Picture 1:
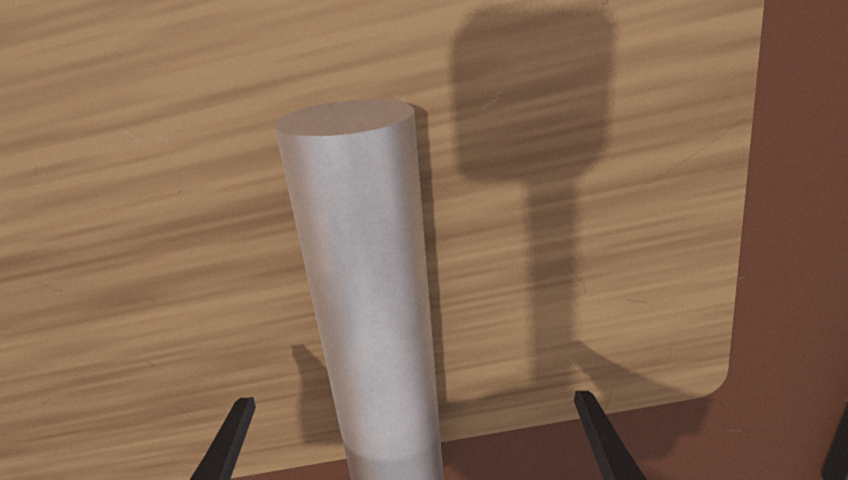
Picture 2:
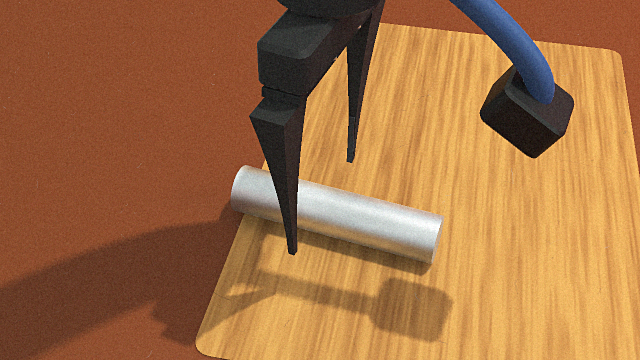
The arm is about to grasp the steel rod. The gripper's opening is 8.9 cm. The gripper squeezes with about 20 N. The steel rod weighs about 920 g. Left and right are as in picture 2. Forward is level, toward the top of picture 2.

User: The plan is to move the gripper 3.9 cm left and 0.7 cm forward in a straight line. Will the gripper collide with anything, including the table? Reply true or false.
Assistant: false
